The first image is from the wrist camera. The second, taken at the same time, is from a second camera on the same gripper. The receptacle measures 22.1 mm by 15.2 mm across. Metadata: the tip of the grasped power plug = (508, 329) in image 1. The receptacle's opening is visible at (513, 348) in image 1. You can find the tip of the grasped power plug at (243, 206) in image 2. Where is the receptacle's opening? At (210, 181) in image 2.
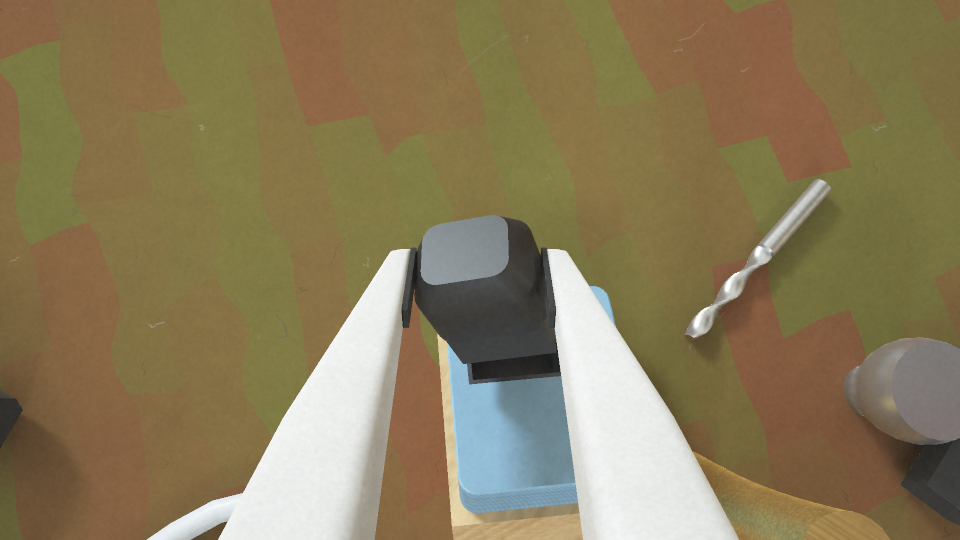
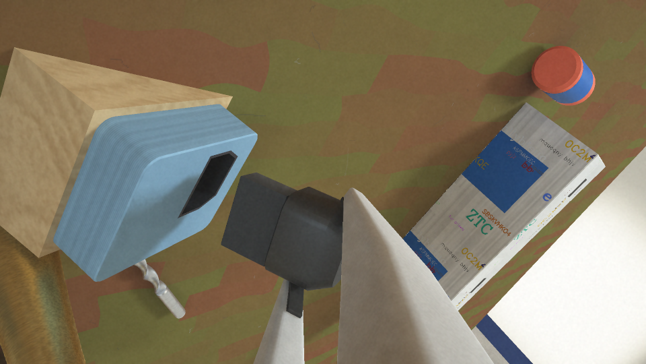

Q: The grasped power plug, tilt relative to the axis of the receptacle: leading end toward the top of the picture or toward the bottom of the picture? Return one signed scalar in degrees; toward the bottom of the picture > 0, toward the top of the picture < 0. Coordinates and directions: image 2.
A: 14
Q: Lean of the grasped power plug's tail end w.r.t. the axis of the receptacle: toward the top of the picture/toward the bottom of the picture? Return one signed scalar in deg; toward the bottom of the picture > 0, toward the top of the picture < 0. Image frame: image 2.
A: -14
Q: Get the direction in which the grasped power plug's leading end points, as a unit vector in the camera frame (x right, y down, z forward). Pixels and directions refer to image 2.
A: [-0.88, -0.38, 0.28]
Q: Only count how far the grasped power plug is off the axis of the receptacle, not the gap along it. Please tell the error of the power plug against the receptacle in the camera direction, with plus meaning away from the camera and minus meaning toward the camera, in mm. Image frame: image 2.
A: -2.7 mm
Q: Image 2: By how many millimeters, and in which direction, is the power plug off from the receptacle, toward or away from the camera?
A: 2.7 mm toward the camera
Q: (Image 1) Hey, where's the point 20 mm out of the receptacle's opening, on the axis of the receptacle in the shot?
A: (517, 308)
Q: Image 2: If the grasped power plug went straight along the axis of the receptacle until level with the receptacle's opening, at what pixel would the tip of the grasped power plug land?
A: (210, 178)
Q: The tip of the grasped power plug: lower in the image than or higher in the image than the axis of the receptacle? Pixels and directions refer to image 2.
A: Higher
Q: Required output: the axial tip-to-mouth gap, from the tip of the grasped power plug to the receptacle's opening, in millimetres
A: 13.8 mm
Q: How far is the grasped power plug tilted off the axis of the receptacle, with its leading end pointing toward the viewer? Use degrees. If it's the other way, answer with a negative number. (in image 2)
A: -9
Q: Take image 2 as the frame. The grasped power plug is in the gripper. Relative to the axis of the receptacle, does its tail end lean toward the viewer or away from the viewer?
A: Toward
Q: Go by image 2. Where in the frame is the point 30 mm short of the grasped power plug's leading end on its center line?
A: (331, 247)
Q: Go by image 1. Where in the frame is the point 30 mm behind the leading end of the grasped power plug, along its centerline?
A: (471, 263)
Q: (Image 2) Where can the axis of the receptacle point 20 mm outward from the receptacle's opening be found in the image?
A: (258, 222)
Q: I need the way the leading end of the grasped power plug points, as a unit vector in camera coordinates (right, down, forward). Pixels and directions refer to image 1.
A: [0.28, 0.50, 0.82]
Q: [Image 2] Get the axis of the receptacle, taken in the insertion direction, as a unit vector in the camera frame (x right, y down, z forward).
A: [-0.77, -0.61, 0.18]
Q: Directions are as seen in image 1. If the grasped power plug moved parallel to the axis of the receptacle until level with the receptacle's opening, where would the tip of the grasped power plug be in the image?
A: (506, 355)
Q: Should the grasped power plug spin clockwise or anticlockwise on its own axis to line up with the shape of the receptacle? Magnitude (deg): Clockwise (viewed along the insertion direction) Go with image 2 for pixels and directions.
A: Anticlockwise, 6 degrees
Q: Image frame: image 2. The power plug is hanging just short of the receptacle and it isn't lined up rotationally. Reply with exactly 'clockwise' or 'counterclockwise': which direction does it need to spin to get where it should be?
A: counterclockwise
